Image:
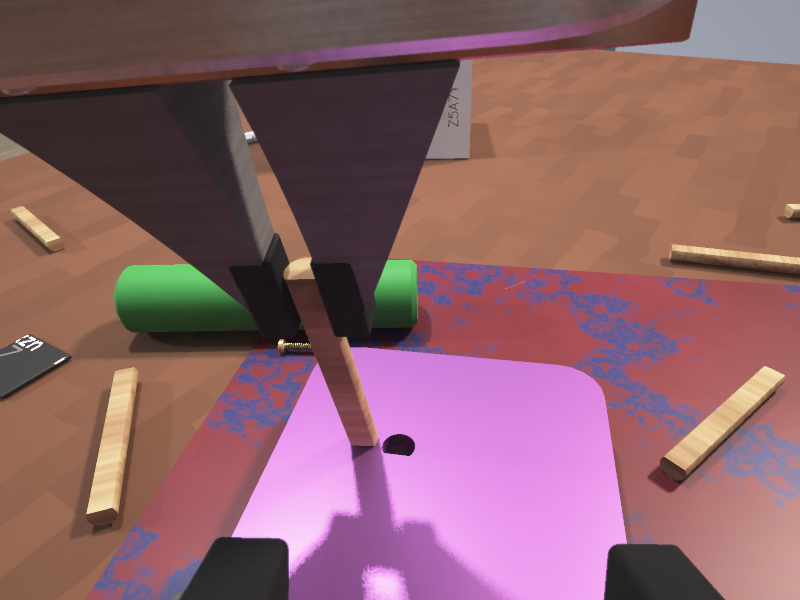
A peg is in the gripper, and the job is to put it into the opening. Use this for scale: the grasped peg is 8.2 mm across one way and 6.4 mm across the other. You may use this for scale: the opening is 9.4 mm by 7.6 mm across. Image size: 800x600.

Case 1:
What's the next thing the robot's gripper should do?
Tilt the peg's tail end 7 degrees to the right and 11 degrees away from the viewer, pivoting on its tip. Roll it 4 degrees clockwise, as seen from its tail end. Move the peg 9.6 mm to the right and 3.6 mm toward the viewer. Then push it straight in.
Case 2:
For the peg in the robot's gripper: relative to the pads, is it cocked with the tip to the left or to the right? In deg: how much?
0 degrees
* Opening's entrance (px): (398, 446)
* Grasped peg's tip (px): (363, 438)
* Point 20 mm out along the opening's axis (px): (395, 394)
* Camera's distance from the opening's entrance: 16.2 cm
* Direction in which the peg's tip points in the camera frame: [0.12, 0.68, 0.72]
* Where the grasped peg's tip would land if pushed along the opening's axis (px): (364, 440)
